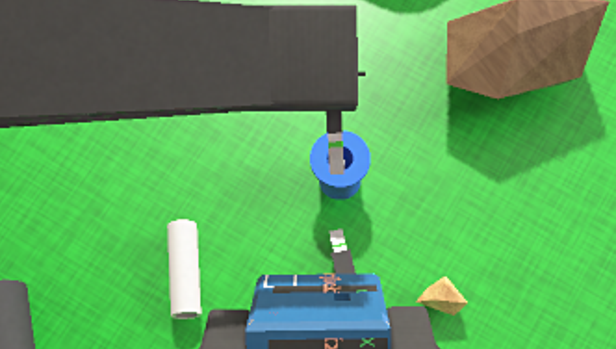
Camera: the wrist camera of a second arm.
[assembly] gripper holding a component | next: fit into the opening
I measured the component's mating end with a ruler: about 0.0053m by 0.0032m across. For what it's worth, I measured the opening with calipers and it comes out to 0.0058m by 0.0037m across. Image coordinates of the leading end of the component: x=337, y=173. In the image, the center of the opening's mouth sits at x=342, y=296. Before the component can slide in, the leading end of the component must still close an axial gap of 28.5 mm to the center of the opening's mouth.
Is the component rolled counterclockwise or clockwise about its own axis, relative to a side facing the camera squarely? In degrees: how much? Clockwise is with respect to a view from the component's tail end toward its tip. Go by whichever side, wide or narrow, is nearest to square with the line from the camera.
Unclear from this view: probably between 28° clockwise and 9° counterclockwise. A closer look or another angle would help.
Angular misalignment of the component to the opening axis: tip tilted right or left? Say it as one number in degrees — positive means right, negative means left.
3
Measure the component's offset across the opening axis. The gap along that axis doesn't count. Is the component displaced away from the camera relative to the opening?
Yes
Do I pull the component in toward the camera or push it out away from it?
Pull it in toward the camera, 2.4 mm.
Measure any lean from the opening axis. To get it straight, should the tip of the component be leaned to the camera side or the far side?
Lean it 8° to the far side.
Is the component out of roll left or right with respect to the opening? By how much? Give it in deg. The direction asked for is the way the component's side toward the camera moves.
Can't tell exactly from this view: probably between 18° left and 20° right. A closer look or another angle would help.
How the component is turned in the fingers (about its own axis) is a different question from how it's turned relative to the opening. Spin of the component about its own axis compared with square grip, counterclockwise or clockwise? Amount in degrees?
Hard to tell from this view: probably between 8° clockwise and 30° counterclockwise. I'd look again from closer, or from another side.
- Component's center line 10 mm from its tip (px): x=334, y=128
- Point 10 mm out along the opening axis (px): x=341, y=255
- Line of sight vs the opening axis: 71°
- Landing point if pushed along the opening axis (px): x=338, y=293
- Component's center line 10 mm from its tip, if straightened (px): x=336, y=129
